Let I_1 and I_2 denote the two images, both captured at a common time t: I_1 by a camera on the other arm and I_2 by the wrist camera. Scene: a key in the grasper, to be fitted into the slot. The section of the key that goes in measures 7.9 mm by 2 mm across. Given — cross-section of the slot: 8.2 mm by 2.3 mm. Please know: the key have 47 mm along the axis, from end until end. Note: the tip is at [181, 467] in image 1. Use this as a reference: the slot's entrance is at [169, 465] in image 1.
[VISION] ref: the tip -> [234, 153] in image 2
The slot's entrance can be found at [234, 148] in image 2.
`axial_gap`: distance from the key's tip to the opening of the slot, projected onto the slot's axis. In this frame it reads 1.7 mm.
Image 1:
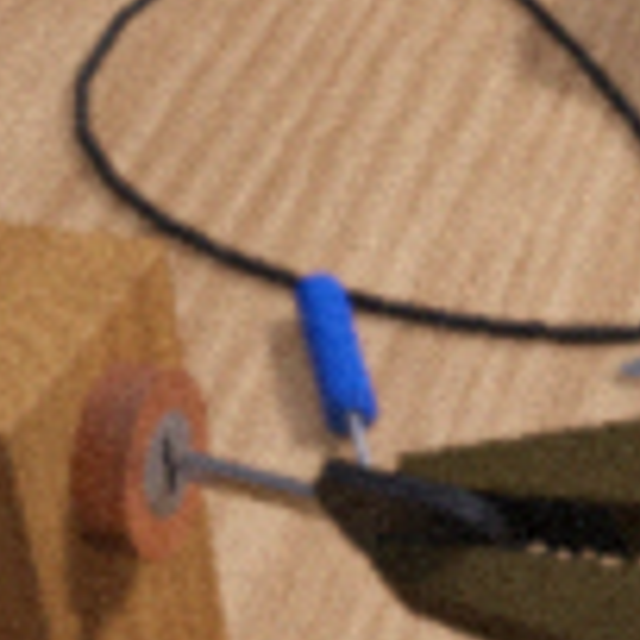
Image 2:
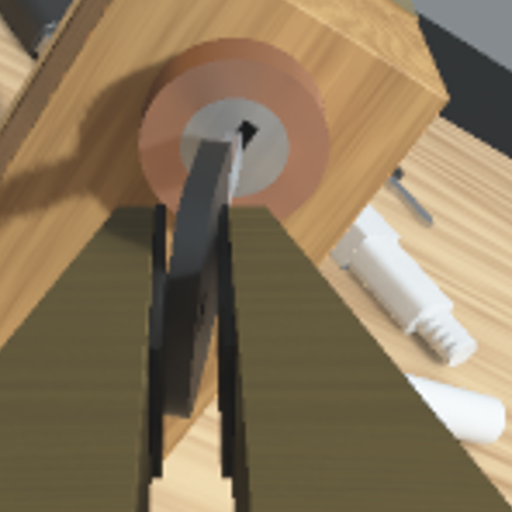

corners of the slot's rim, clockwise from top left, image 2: [244, 119], [259, 128], [224, 176], [209, 168]
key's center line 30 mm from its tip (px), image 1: [390, 522]
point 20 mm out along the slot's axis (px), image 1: [316, 487]
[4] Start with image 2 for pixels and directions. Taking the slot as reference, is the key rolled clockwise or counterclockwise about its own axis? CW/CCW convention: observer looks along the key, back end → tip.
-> counterclockwise
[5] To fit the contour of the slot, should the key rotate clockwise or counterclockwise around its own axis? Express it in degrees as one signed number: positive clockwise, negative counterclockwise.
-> 27.7
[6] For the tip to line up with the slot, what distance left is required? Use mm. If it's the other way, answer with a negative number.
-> 0
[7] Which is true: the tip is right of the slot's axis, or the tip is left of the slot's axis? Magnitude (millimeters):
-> 0 mm
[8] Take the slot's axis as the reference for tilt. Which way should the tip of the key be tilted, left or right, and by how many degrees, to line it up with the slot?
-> Left, 6.9 degrees
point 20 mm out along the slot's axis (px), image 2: [236, 224]
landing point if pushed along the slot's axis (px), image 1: [168, 465]
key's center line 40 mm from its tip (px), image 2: [189, 302]
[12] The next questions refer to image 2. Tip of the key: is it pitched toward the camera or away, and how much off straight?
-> Away, 4.4°
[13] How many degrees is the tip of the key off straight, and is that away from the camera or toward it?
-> 4.4°, away from the camera
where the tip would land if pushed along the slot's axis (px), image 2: [233, 147]
